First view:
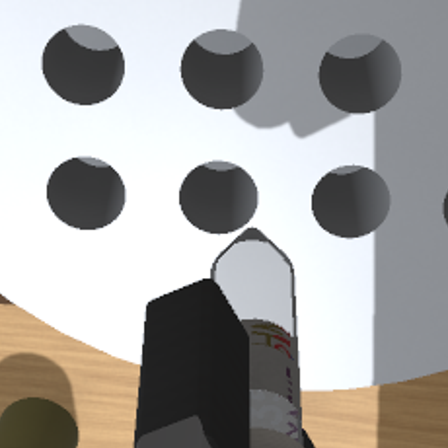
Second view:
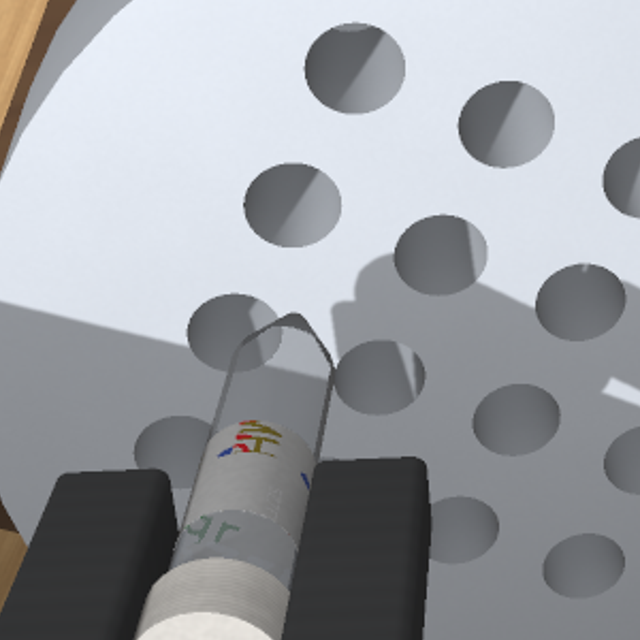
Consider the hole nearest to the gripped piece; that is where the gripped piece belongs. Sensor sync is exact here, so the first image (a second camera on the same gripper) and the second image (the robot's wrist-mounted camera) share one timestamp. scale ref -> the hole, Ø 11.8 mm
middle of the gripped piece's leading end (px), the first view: (251, 236)
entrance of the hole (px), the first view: (218, 198)
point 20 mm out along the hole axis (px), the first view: (216, 256)
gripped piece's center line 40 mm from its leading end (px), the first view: (253, 417)
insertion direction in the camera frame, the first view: [0.00, -0.50, 0.86]
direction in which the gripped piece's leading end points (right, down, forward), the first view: [0.00, -0.61, 0.79]
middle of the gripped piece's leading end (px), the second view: (294, 323)
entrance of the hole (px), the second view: (292, 205)
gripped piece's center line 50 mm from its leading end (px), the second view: (222, 620)
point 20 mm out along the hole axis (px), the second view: (291, 293)
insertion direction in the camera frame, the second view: [-0.14, -0.45, 0.88]
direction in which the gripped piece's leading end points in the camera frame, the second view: [-0.02, -0.41, 0.91]
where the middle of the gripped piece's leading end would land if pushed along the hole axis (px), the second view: (295, 243)
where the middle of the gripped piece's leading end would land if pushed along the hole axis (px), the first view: (251, 185)

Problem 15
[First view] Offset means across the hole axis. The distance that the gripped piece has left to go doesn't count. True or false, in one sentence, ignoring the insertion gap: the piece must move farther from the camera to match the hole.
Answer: True, it must move farther from the camera.

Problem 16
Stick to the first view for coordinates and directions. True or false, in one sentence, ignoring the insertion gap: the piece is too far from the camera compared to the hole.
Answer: False, it is not too far from the camera.

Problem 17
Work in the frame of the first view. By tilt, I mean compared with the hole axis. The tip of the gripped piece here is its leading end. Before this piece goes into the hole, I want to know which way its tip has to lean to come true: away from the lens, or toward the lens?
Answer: Away from the lens

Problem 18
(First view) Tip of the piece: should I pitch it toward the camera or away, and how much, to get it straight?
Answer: Away, 7°

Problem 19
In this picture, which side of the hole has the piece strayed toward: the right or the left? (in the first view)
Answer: It has strayed toward the right.

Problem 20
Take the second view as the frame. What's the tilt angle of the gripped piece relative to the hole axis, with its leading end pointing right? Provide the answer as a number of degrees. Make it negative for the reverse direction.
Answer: 7

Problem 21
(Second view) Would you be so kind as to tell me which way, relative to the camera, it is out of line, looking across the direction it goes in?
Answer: Away from the camera

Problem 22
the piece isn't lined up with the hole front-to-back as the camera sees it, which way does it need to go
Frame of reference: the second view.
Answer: forward, toward the camera
